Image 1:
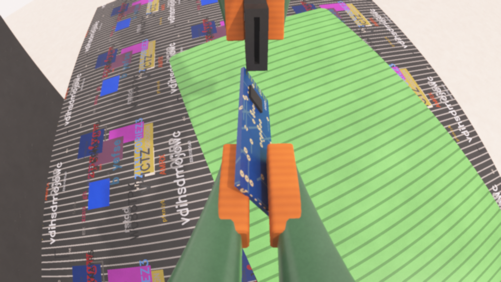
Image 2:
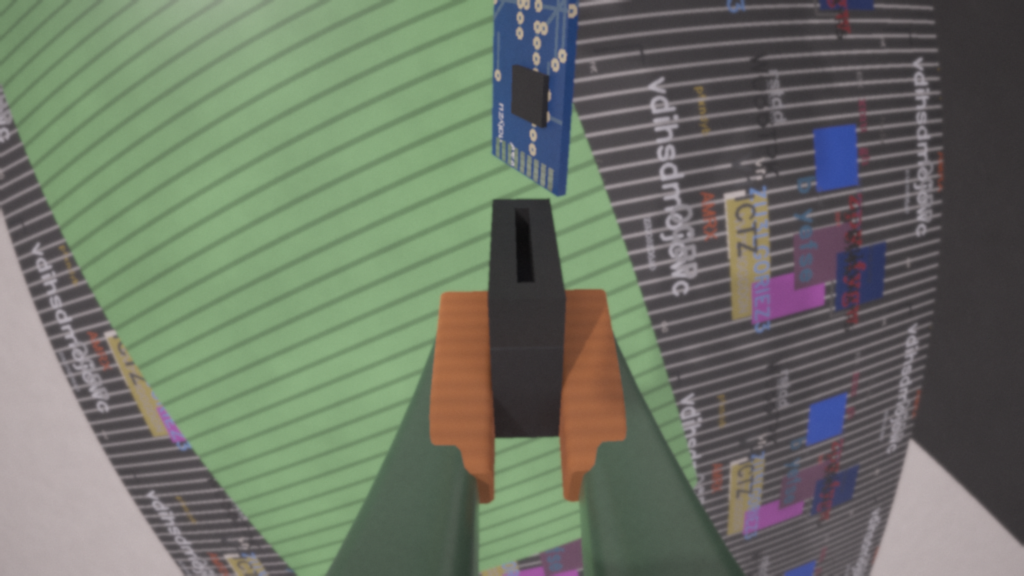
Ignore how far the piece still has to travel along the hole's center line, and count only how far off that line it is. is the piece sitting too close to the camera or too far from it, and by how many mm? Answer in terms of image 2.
too far from the camera, 19.5 mm
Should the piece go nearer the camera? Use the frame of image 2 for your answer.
Yes
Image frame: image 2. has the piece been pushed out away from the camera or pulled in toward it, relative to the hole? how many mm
pushed out away from the camera, 19.5 mm
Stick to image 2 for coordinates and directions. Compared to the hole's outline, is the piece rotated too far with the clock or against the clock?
against
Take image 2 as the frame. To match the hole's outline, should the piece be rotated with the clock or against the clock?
with
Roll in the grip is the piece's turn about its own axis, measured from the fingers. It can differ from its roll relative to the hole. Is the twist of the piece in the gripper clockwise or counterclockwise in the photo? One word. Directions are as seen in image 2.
counterclockwise
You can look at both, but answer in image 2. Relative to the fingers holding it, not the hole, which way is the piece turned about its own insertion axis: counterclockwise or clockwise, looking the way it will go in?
Counterclockwise
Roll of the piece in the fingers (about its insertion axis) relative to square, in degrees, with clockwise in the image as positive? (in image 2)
-30°
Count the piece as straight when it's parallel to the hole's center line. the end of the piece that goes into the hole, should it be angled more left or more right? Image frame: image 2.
right
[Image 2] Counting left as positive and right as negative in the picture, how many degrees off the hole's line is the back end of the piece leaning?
-2°
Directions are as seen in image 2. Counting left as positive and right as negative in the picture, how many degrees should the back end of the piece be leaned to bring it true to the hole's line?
2°
